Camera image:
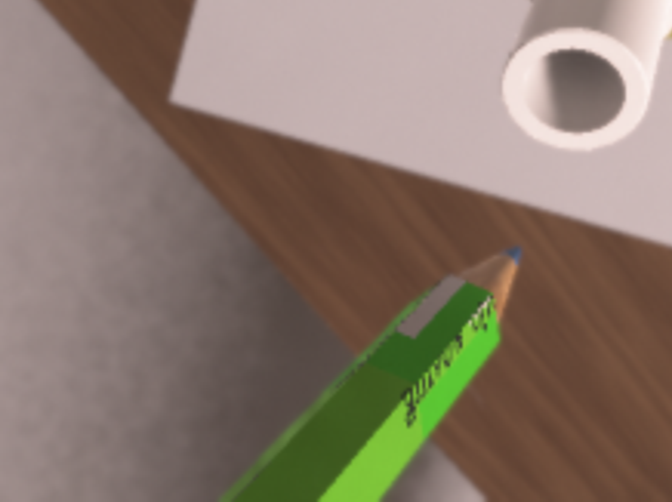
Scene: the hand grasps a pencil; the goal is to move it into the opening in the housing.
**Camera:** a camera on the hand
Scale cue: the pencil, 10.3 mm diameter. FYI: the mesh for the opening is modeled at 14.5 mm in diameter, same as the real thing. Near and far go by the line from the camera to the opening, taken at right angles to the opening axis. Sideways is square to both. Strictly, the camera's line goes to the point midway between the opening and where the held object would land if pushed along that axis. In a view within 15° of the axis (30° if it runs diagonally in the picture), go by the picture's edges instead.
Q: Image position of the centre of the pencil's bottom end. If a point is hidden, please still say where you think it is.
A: (516, 250)
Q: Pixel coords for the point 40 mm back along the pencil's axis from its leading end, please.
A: (364, 426)
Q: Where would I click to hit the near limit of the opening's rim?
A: (587, 50)
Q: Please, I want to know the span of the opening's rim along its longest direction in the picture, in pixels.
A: 104 px
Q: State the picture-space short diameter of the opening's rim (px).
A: 84 px
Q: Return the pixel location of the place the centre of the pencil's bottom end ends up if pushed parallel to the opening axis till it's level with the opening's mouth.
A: (561, 116)
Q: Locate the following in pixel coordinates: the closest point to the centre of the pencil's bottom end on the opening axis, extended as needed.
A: (531, 222)
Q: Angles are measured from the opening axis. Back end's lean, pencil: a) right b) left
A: b
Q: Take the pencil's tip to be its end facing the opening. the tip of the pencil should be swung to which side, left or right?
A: left
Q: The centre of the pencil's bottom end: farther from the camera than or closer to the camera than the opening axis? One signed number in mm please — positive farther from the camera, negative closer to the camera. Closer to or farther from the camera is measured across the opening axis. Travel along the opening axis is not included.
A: 4.8
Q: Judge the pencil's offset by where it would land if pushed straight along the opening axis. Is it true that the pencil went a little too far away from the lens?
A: Yes
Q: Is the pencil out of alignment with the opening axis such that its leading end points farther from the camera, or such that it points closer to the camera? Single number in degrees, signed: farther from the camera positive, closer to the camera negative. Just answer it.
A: 18.7
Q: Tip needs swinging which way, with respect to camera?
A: Toward the camera.
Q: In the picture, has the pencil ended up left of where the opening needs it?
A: Yes
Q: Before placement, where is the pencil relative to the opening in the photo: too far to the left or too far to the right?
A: It's too far to the left.
